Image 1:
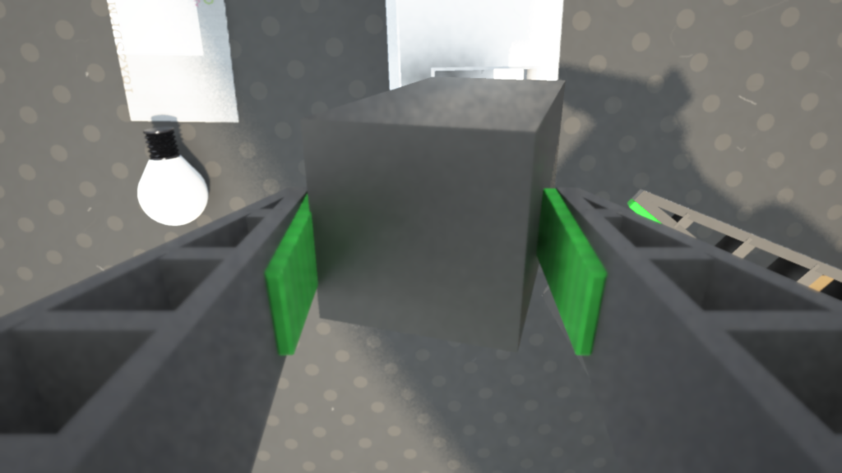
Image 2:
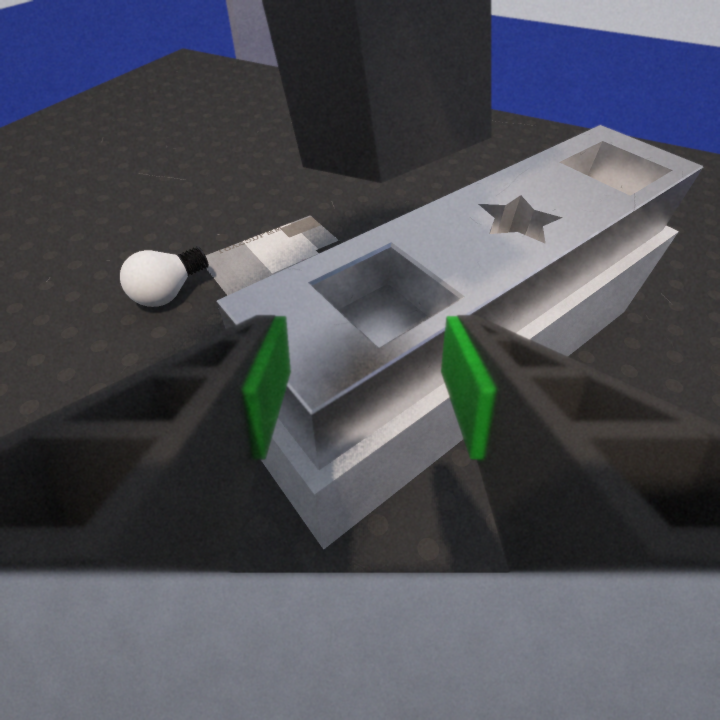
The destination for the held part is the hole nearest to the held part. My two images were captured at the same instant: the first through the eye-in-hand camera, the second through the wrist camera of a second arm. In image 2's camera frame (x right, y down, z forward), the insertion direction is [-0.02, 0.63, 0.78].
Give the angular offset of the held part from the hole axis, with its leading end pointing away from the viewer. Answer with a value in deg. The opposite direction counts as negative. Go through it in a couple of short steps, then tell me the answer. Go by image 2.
If it were straight, the held part would be seen about 64° from end-on
It's seen about 77° from end-on
Its tail end leans 77 - 64 = 13° away from the viewer, so its leading end points toward the viewer
So: -13

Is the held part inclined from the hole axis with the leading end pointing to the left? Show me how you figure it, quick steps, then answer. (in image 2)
Leading end at (392, 153)
20 mm back along its center line: (380, 55)
If it were straight, that would be at (399, 57)
The difference has a component of 20.0 px to the left
At about 4.69 px/mm, that's 20.0 / 4.69 = 4.3 mm
Its tail end leans asin(4.3 / 20) = 12° that way, so its leading end points to the right
So: No

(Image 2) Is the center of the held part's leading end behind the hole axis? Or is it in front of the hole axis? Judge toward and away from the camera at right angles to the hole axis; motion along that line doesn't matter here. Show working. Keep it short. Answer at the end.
Leading end at (392, 153), hole at (385, 289)
Gap along the axis ≈ 42.1 mm
Pushed straight in, it lands at (382, 284)
Its miss has a component of 4.9 px away from the viewer
Scale that way ≈ 2.11 px/mm
Offset = 4.9 / 2.11 = 2.3 mm
So: Behind
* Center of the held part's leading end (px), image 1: (493, 145)
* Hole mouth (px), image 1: (484, 122)
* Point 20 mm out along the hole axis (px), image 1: (492, 132)
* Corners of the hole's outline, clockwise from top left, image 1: (434, 71), (537, 68), (531, 169), (435, 171)
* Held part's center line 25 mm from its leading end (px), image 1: (471, 169)
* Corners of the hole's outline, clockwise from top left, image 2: (312, 282), (391, 244), (460, 296), (379, 345)
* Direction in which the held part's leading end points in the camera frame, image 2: [0.18, 0.78, 0.60]
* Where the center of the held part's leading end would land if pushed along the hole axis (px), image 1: (477, 119)

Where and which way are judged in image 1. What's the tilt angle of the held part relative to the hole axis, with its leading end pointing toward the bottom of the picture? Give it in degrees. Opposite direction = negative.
-1
